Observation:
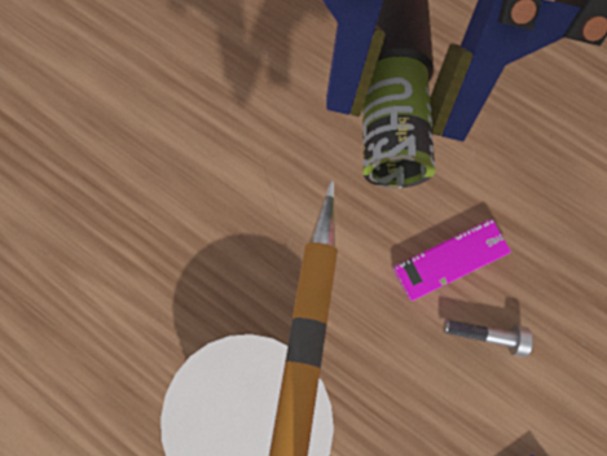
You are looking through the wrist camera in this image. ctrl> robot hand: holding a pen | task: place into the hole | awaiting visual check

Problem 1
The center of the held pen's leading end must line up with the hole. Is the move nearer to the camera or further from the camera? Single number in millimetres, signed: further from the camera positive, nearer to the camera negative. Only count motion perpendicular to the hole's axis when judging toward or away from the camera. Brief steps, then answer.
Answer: Leading end at (332, 181), hole at (398, 172)
Gap along the axis ≈ 1.9 mm
Pushed straight in, it lands at (332, 174)
Its miss has a component of 0.0 px further from the camera
Scale that way ≈ 2.04 px/mm
Offset = 0.0 / 2.04 = 0.0 mm
Final answer: 0.0
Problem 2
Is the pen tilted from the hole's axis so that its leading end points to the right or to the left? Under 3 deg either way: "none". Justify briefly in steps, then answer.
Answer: Leading end at (332, 181)
50 mm back along its center line: (296, 407)
If it were straight, that would be at (327, 411)
The difference has a component of 31.1 px to the left
At about 5.15 px/mm, that's 31.1 / 5.15 = 6.0 mm
Its tail end leans asin(6.0 / 50) = 7° that way, so its leading end points to the right
Final answer: Right
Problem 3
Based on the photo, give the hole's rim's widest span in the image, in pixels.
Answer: 56 px
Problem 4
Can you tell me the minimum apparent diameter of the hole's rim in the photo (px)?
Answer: 26 px
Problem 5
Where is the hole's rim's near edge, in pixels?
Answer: (400, 159)
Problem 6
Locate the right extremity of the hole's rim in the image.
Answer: (426, 172)
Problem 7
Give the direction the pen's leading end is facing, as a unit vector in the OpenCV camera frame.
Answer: [0.19, -0.90, 0.39]
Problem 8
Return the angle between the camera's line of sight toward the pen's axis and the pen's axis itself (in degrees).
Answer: 62 deg
